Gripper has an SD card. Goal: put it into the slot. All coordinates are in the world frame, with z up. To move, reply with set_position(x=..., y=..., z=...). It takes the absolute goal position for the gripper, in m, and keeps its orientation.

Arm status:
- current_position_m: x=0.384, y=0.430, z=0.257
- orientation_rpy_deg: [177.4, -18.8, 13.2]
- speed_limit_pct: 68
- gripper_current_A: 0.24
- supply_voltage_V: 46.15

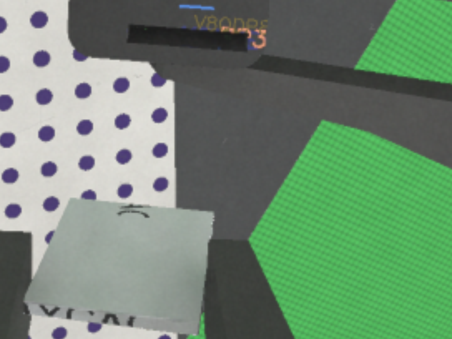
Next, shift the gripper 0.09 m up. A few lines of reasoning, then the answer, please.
Now at x=0.384, y=0.430, z=0.257
Move by x=0.000, y=0.000, z=0.090
x: 0.384 + 0.000 = 0.384
y: 0.430 + 0.000 = 0.430
z: 0.257 + 0.090 = 0.347
Final answer: set_position(x=0.384, y=0.430, z=0.347)
